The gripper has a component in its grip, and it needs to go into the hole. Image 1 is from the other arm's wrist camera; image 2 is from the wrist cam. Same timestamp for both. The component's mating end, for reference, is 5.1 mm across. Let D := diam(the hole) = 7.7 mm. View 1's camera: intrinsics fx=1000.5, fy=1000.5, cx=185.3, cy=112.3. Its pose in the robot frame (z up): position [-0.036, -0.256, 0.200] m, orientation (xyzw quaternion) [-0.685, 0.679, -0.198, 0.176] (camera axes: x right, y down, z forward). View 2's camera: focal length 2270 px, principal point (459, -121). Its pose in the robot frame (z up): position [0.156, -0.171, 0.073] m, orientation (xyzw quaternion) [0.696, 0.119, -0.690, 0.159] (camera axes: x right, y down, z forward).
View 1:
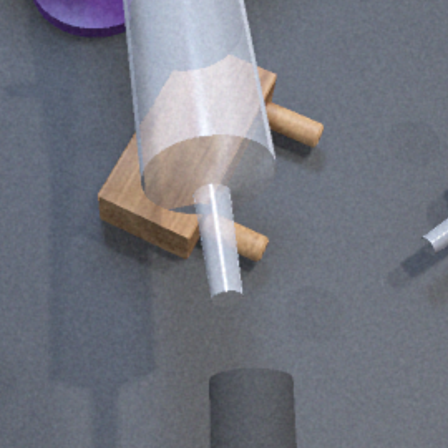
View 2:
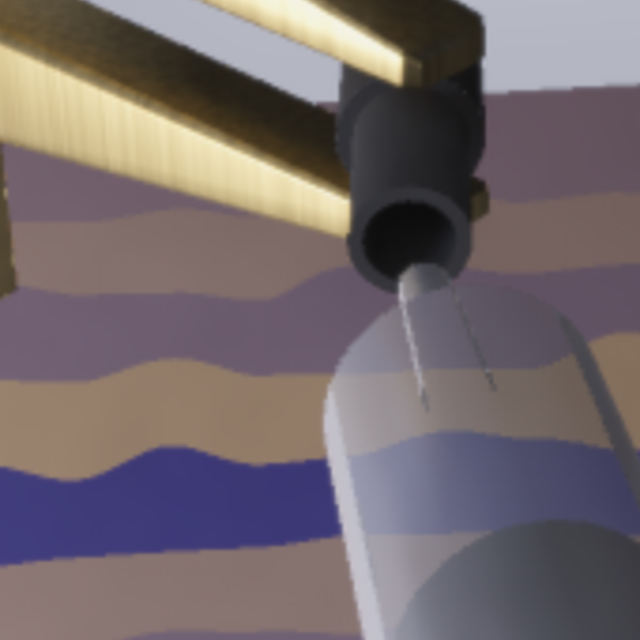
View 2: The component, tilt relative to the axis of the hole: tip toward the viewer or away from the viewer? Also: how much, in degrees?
6 degrees away
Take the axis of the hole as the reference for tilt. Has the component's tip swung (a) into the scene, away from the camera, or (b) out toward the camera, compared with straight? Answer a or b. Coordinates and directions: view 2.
a
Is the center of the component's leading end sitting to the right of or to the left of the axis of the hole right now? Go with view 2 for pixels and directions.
Right
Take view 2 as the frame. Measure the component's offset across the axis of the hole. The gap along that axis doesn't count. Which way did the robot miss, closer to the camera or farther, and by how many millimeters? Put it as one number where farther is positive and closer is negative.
-2.7 mm
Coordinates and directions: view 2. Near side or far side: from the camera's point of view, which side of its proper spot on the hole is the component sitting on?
Near side
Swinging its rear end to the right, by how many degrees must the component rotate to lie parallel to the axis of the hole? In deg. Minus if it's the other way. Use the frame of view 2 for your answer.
-8
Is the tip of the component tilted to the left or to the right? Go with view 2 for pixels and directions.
The tip is tilted to the left.
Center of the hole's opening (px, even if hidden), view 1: (251, 379)
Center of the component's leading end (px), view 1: (227, 298)
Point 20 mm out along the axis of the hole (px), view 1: (246, 228)
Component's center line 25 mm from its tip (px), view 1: (204, 143)
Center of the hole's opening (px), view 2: (409, 241)
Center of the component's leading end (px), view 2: (424, 287)
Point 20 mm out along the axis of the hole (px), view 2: (408, 388)
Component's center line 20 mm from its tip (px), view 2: (467, 420)
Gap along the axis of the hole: 10.8 mm
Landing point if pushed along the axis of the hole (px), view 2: (424, 213)
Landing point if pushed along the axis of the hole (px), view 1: (229, 382)
